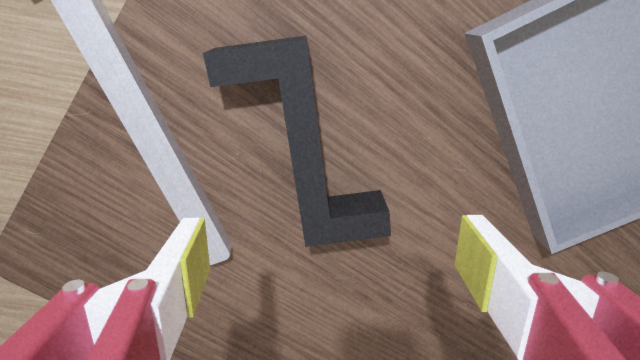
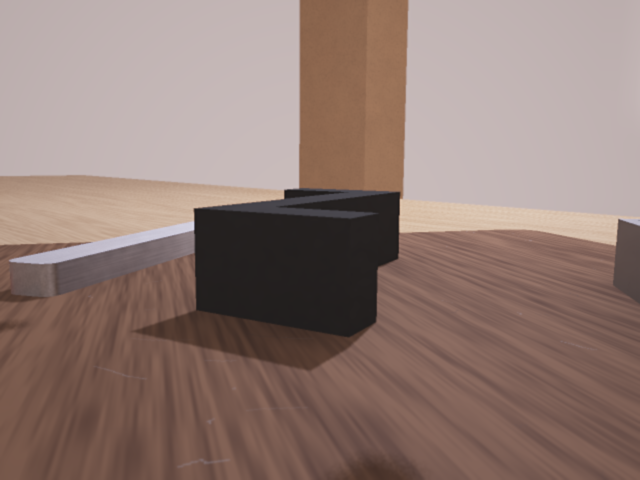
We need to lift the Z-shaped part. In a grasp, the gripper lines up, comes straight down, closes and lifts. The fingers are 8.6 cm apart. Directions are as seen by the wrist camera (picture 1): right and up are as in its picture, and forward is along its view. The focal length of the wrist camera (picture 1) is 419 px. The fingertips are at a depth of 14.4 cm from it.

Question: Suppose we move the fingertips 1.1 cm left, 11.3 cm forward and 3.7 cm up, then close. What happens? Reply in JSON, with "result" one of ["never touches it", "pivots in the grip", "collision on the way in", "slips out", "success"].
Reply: {"result": "success"}

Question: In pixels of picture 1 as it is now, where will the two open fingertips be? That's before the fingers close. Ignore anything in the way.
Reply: [238, 155] and [379, 154]

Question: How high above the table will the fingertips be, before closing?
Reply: 2.5 cm

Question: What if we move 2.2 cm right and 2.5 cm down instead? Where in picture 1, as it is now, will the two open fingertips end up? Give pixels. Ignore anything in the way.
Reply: [273, 318] and [522, 313]

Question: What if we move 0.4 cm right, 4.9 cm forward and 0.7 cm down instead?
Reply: [245, 243] and [431, 241]

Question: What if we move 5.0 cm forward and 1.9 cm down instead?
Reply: [237, 269] and [422, 266]
